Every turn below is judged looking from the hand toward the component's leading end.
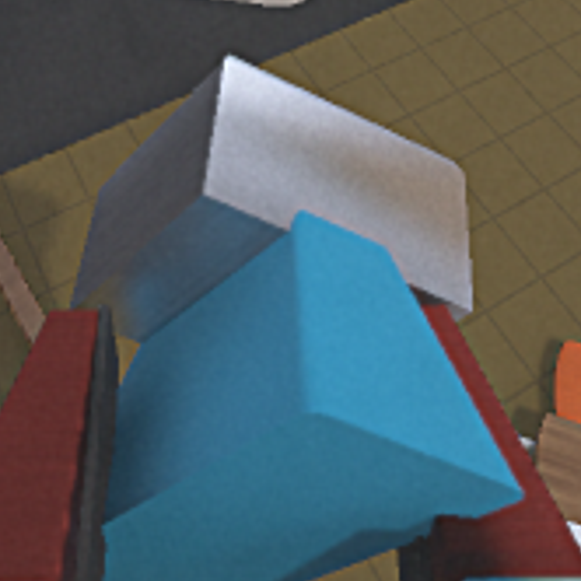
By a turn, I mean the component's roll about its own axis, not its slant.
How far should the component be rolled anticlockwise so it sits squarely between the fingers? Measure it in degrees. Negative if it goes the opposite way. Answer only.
30

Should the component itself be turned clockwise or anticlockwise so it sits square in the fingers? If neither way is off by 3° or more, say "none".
anticlockwise
